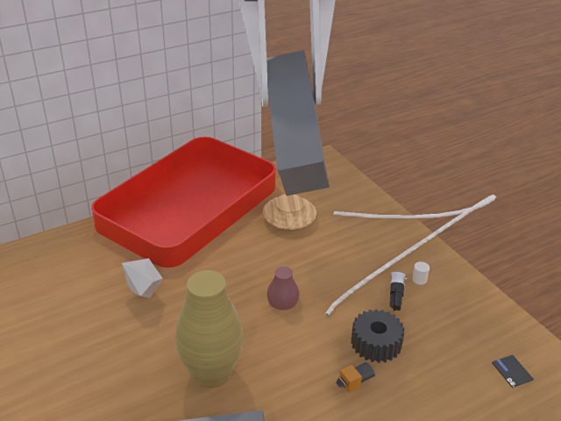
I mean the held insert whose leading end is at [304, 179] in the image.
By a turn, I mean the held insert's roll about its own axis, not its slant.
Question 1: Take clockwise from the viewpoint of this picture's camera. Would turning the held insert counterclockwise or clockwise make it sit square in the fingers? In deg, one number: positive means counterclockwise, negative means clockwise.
-14
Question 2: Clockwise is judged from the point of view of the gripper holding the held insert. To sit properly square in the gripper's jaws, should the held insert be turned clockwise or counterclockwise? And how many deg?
counterclockwise, 14°
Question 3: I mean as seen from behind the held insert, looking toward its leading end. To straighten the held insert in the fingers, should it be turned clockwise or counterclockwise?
counterclockwise
